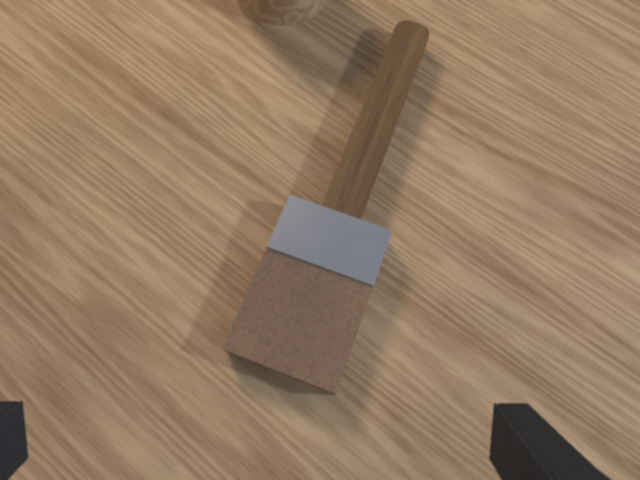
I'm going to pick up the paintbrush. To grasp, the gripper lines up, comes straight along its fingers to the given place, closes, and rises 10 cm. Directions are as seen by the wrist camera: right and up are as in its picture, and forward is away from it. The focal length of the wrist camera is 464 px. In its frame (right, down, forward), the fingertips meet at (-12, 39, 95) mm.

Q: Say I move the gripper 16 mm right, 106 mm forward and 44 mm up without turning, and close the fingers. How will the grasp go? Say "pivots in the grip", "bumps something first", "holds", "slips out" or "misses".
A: holds
